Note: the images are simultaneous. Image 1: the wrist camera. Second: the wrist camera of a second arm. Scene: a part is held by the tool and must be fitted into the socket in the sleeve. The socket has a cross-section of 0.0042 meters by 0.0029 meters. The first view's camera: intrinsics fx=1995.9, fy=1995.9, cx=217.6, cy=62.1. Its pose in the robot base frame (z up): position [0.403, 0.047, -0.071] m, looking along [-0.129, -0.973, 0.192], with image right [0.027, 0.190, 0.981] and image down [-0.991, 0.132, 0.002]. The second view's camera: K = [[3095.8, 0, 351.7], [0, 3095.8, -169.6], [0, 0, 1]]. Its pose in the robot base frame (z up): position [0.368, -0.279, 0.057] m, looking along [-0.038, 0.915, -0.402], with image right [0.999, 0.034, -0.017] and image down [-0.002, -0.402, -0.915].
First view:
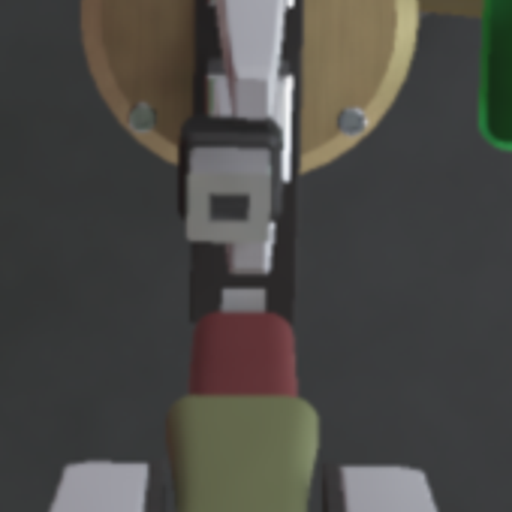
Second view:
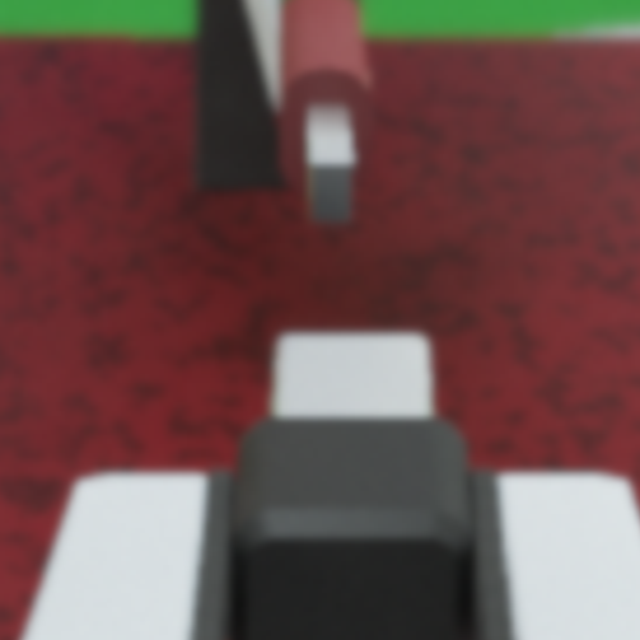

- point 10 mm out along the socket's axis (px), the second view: (352, 343)
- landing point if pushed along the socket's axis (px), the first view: (243, 219)
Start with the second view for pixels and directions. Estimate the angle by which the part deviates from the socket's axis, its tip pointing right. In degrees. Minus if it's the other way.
2.0
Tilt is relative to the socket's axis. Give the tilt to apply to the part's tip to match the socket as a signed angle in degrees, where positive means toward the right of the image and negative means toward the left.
-2.0°
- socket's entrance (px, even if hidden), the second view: (352, 419)
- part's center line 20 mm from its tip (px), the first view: (242, 381)
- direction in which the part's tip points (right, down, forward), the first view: [0.02, -0.20, 0.98]
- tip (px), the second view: (331, 192)
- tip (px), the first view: (243, 301)
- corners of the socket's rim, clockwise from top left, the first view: (208, 193), (249, 194), (248, 221), (208, 221)
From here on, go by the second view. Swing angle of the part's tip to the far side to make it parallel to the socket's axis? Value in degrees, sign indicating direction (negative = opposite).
0.1
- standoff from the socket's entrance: 29.9 mm
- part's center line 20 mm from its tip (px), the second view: (323, 93)
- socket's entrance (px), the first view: (228, 207)
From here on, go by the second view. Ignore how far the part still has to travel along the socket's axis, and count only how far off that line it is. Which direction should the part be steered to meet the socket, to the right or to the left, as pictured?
It should be steered to the right.
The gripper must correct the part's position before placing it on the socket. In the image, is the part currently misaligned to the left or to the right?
To the left
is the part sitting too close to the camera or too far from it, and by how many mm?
too close to the camera, 1.5 mm
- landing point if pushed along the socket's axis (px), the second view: (327, 389)
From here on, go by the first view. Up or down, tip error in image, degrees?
Up 2.0°
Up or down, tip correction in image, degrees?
Down 2.0°
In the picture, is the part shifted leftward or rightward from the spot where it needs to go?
It's shifted rightward.
